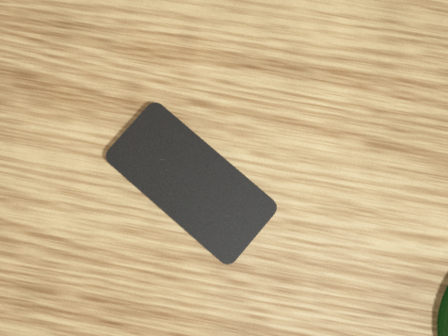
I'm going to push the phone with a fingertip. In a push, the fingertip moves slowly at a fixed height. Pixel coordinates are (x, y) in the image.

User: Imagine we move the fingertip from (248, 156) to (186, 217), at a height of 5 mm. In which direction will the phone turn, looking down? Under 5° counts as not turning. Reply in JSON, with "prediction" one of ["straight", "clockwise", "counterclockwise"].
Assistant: {"prediction": "clockwise"}
